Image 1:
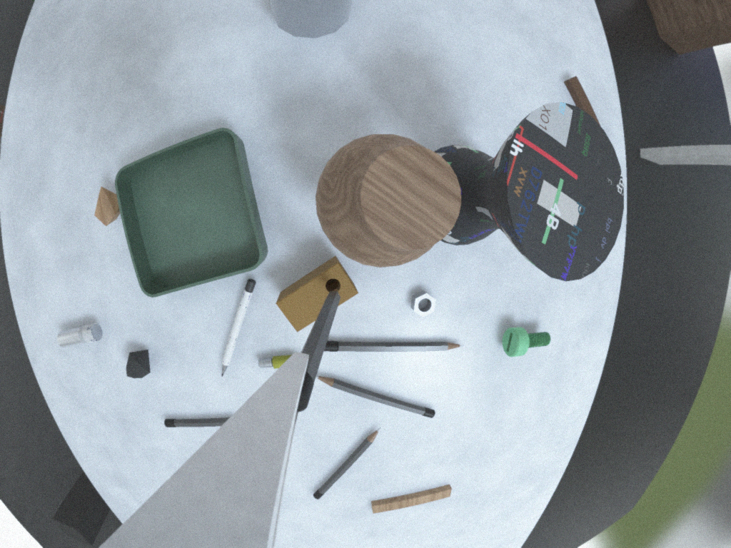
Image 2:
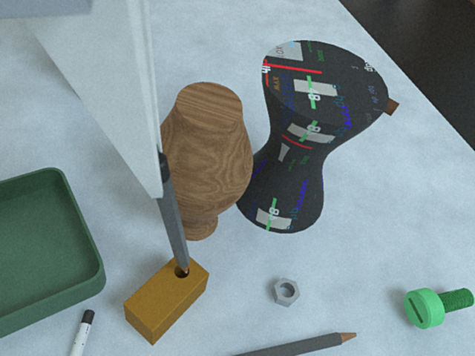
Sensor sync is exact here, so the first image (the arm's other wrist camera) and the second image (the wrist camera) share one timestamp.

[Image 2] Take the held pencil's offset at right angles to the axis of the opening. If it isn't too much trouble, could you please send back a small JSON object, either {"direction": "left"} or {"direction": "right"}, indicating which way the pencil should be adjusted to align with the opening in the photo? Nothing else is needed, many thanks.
{"direction": "left"}

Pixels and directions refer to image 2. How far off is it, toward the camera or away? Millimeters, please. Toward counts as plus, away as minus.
+1.2 mm

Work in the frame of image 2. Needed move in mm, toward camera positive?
-1.2 mm

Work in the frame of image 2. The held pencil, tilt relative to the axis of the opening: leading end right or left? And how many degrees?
right, 8.9°

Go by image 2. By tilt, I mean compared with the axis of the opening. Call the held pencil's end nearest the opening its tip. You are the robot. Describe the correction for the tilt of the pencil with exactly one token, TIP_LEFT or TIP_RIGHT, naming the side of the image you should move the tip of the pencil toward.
TIP_LEFT

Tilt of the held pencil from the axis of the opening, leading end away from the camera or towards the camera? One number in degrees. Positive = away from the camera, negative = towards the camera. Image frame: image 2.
4.4

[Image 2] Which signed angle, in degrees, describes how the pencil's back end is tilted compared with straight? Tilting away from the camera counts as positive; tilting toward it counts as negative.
-4.4°
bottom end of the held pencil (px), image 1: (336, 289)
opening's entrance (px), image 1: (333, 285)
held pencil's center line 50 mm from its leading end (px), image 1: (327, 312)
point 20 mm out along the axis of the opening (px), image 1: (334, 293)
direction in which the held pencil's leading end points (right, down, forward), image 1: [0.02, -0.22, 0.97]
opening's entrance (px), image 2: (181, 271)
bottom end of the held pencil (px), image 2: (186, 272)
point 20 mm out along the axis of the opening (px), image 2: (183, 258)
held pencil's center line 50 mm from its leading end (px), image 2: (178, 243)
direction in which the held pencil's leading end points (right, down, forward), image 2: [-0.01, 0.56, 0.83]
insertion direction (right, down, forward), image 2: [-0.17, 0.61, 0.78]
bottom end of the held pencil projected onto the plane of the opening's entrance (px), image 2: (186, 273)
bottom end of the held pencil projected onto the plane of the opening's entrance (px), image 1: (336, 288)

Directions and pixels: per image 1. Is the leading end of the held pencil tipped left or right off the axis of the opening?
right
